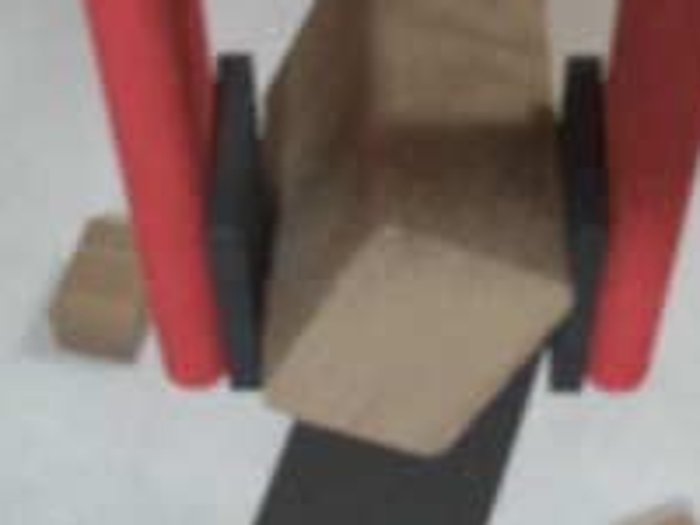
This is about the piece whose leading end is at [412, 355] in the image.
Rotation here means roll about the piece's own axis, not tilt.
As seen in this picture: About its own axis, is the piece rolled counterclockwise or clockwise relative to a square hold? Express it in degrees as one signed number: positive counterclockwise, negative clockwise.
-28

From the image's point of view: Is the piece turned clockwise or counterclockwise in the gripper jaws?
Clockwise

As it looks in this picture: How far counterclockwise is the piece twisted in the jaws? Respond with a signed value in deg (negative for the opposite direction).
-28

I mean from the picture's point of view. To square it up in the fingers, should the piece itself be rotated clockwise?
No
